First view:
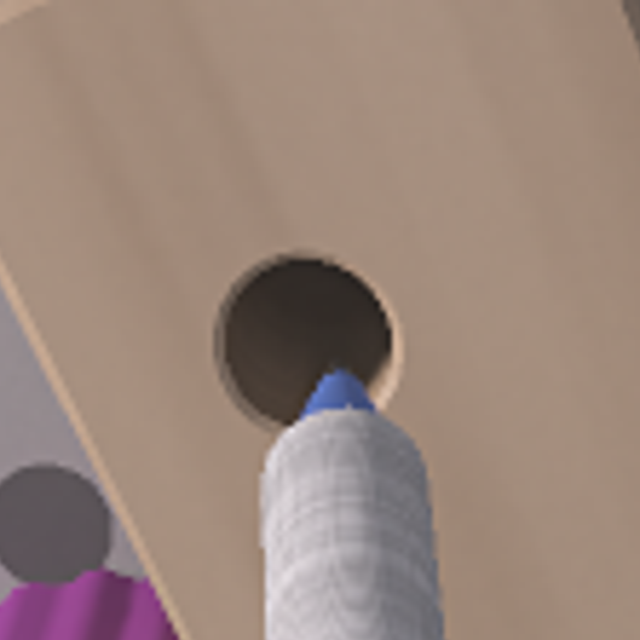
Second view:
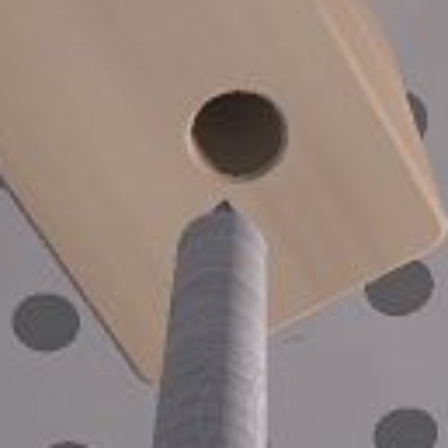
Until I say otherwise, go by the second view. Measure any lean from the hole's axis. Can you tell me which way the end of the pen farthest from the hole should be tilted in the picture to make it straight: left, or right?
Right

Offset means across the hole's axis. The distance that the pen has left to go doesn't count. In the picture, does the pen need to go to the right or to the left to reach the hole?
It needs to go to the right.

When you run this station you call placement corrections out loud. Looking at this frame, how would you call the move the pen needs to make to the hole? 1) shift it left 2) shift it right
2

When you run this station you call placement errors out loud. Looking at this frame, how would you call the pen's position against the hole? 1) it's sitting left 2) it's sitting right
1

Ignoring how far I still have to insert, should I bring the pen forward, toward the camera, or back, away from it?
I should bring it forward.

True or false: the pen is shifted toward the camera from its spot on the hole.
False

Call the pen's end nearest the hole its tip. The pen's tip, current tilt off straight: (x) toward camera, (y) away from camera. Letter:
y
